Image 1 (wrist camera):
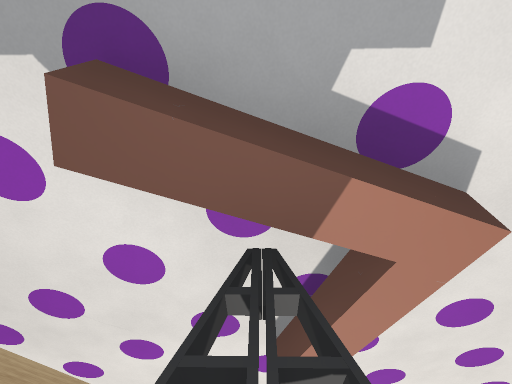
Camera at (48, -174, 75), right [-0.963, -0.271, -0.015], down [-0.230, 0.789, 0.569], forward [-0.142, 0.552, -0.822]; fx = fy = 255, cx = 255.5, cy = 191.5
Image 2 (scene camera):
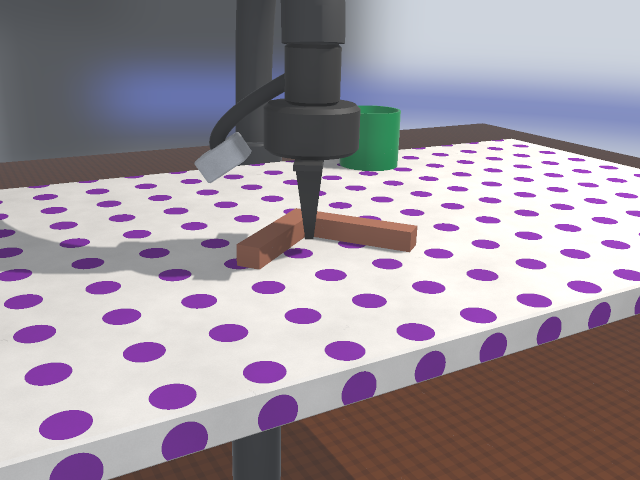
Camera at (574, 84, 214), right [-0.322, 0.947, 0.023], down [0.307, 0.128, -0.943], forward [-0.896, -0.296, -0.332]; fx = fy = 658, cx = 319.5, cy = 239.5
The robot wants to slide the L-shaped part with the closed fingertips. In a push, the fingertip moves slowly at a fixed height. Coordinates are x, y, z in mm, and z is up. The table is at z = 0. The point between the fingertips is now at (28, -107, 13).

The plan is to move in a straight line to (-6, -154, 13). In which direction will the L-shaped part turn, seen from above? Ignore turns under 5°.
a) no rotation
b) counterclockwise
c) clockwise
c
